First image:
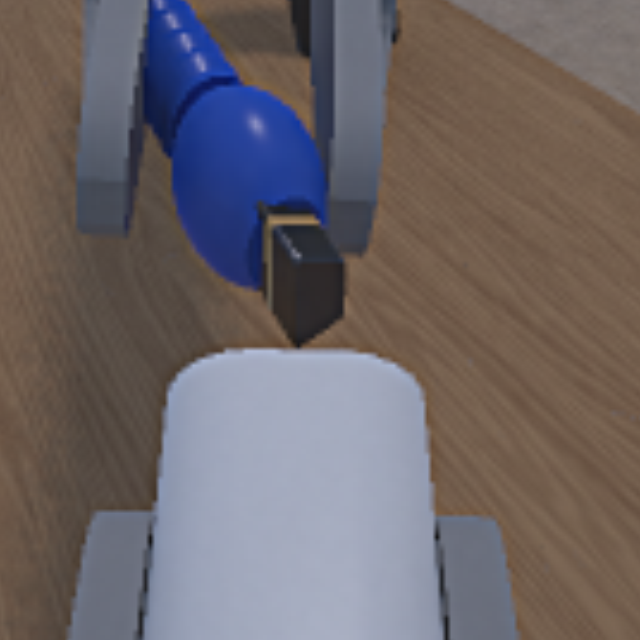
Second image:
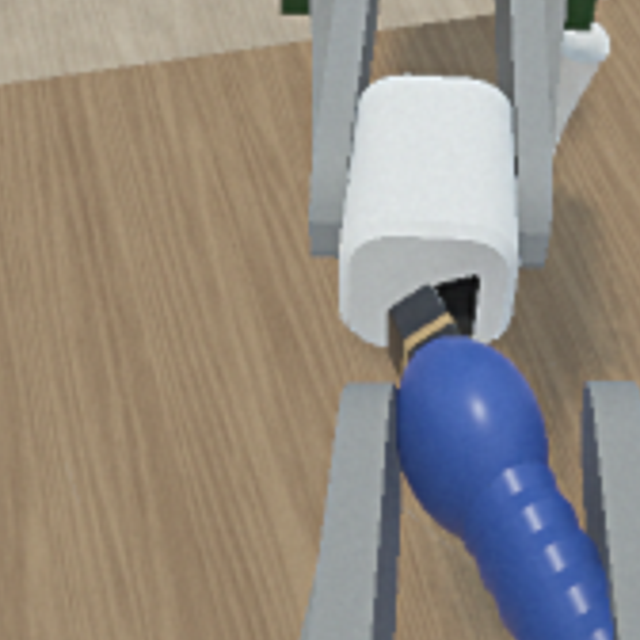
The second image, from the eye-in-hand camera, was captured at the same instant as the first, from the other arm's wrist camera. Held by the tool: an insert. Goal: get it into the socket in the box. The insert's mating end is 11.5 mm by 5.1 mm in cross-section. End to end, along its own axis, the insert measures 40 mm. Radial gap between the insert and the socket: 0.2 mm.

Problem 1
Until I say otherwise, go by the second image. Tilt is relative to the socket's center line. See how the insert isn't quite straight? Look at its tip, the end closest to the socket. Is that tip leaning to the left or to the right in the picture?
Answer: Left
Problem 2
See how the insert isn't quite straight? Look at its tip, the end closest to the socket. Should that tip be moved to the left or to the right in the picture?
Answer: Right
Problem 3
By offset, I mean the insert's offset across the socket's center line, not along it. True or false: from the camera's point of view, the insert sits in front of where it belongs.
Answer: True
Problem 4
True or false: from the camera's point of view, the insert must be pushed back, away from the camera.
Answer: True
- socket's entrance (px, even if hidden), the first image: (255, 443)
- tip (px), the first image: (320, 299)
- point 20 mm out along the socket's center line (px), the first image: (262, 275)
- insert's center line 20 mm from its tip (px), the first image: (229, 158)
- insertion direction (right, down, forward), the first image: [-0.02, 0.64, -0.77]
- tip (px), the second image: (407, 323)
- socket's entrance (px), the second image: (454, 306)
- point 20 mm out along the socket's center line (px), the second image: (451, 459)
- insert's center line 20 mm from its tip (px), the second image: (491, 478)
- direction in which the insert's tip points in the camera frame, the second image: [-0.42, -0.58, 0.70]
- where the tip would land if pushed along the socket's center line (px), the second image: (411, 258)
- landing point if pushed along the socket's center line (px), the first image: (321, 381)
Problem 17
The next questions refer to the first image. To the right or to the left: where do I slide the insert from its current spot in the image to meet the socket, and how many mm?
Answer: To the left, 5.4 mm
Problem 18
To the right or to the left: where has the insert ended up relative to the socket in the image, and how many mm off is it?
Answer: To the right, 5.4 mm
